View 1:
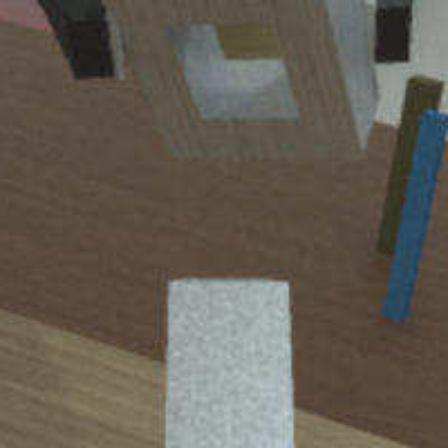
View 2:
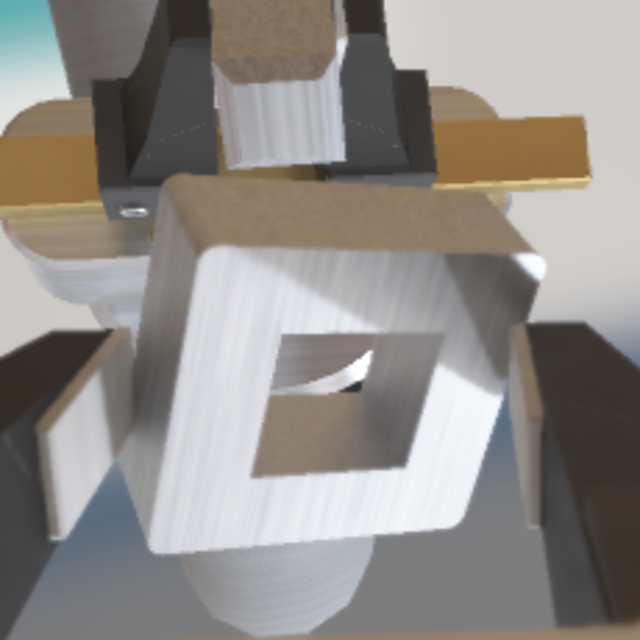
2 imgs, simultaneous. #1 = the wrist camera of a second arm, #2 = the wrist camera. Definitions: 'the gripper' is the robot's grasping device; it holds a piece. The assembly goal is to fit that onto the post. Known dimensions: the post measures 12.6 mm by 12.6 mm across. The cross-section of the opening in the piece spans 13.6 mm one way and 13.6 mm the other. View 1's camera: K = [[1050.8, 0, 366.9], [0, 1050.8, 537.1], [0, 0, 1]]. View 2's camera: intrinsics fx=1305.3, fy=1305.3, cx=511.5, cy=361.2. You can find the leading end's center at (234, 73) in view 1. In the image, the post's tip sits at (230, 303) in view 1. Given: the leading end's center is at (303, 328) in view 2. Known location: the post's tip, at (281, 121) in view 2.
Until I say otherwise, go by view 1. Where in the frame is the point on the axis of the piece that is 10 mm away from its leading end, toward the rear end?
(255, 19)
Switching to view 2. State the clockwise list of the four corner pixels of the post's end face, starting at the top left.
(233, 85), (320, 79), (327, 155), (243, 161)
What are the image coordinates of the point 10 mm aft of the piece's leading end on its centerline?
(343, 397)
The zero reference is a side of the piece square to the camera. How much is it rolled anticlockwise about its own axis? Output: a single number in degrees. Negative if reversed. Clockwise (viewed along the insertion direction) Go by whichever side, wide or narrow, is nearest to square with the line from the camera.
-36
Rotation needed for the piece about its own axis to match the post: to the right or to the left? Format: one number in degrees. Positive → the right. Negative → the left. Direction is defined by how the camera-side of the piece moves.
-17
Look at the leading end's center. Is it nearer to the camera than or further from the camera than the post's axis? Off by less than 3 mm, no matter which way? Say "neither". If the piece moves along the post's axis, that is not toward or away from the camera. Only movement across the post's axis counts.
neither
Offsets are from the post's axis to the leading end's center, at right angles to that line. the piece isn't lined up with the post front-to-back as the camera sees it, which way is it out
back, away from the camera
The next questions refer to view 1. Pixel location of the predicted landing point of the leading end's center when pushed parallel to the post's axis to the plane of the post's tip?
(236, 291)
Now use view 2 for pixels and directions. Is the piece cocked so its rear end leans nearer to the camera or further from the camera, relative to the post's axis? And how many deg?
1 degree nearer
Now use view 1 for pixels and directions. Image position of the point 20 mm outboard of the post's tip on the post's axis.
(229, 166)
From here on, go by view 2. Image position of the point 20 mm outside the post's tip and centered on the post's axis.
(287, 226)
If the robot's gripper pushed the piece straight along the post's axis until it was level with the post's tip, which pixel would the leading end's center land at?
(290, 139)
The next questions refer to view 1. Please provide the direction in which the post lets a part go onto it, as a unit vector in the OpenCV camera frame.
[0.06, 0.91, -0.40]
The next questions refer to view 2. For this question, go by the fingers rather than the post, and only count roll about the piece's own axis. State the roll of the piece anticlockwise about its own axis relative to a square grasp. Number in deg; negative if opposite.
-17
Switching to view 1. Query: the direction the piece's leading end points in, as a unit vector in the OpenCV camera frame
[-0.22, 0.88, -0.43]
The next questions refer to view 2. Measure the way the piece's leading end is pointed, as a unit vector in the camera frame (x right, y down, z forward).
[-0.43, -0.56, 0.71]
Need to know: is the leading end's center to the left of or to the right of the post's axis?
Right
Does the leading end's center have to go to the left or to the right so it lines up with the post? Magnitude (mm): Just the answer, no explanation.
0.9 mm left
